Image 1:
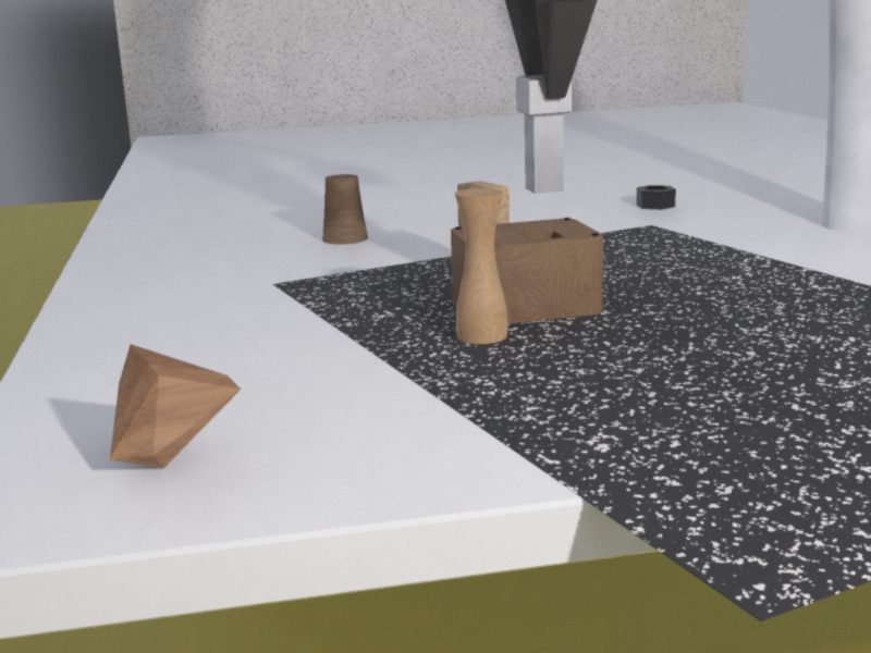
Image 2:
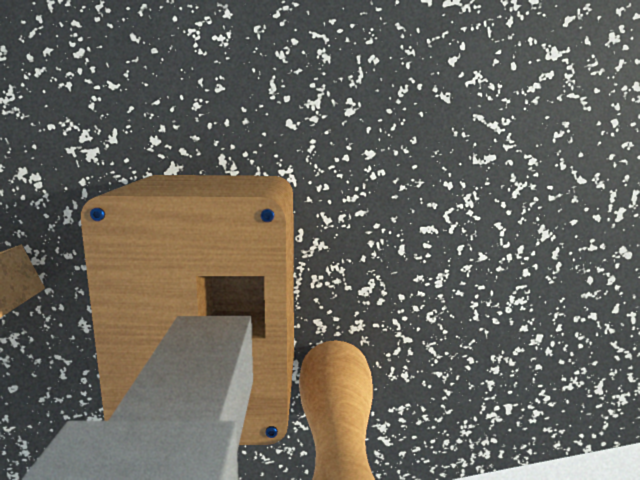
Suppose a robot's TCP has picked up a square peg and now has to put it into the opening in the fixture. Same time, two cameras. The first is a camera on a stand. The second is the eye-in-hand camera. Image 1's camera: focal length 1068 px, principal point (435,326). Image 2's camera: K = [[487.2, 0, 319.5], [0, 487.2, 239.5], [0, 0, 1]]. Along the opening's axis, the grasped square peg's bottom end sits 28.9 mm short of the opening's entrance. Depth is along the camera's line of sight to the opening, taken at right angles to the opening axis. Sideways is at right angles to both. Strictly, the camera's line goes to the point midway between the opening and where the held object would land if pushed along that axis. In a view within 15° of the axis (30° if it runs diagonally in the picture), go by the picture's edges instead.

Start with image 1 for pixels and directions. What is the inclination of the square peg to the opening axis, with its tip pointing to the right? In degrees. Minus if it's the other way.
0
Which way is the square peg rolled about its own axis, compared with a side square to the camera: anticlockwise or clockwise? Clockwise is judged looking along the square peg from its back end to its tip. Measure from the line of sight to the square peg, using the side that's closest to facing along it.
Anticlockwise
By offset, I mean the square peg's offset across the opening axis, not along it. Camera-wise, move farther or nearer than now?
Farther
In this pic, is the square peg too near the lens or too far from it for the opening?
Too near
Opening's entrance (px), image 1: (543,235)
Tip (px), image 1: (544,190)
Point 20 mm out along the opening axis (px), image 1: (543,204)
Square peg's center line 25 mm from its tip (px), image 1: (543,149)
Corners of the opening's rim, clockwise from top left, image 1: (521,233), (553,230), (565,237), (532,240)
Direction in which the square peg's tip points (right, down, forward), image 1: [0.04, 0.95, 0.30]
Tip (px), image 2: (216,349)
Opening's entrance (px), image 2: (231,307)
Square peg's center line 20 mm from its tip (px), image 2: (198,392)
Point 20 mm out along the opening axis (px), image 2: (219,335)
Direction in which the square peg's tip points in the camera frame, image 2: [-0.01, -0.26, 0.97]
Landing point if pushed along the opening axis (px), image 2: (234,306)
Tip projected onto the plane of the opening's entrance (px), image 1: (544,235)
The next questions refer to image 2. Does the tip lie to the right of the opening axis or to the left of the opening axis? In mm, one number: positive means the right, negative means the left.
1
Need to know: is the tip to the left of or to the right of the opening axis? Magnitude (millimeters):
1 mm right
